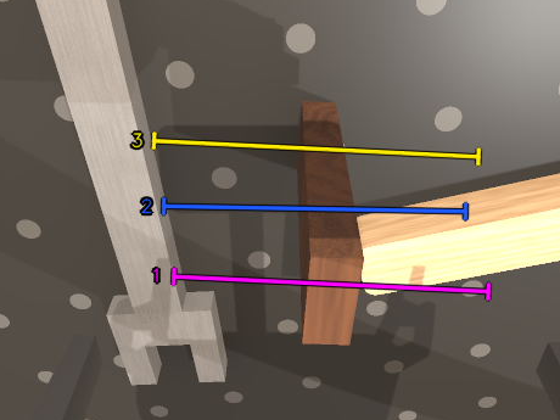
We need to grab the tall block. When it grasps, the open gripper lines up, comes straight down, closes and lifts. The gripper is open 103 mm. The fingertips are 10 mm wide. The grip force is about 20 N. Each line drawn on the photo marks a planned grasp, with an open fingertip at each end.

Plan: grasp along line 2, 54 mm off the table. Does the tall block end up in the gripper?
Yes
